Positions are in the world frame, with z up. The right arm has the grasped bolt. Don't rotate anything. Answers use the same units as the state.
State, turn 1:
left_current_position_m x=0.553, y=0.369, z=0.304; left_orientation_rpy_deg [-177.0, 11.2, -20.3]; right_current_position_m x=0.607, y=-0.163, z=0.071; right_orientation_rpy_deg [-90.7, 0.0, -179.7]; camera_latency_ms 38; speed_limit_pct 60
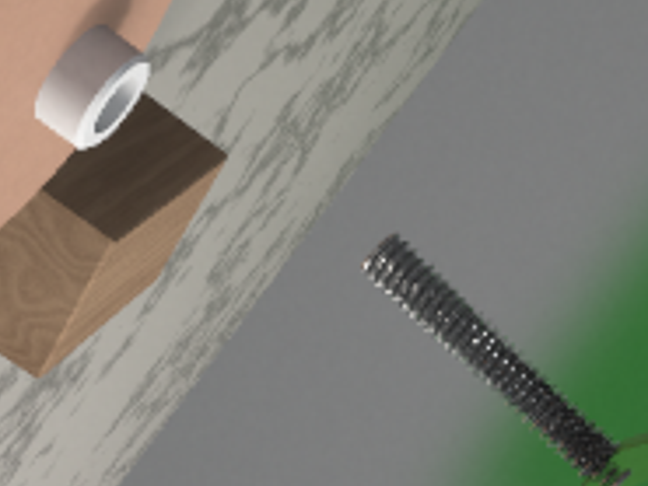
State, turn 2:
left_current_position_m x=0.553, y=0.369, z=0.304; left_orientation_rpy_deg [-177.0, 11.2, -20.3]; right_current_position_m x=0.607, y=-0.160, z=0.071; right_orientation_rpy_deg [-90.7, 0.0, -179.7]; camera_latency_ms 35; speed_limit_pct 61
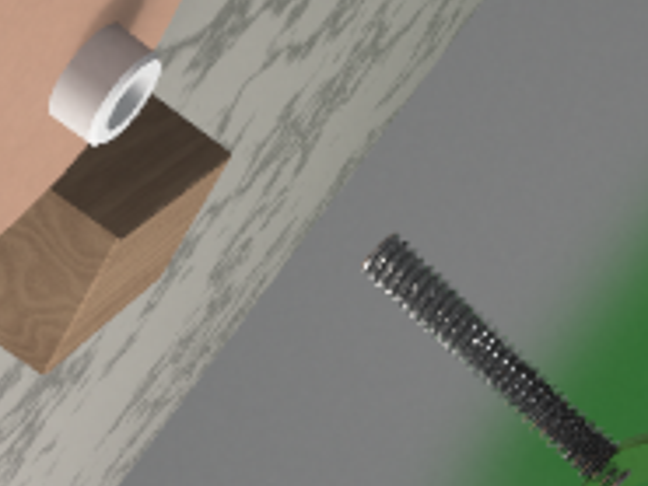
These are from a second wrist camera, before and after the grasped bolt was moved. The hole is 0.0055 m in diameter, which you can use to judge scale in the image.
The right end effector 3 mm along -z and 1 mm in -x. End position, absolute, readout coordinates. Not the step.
x=0.606, y=-0.160, z=0.068

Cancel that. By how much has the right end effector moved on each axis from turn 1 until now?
x=0.000, y=0.003, z=0.000

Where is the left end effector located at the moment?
x=0.553, y=0.369, z=0.304
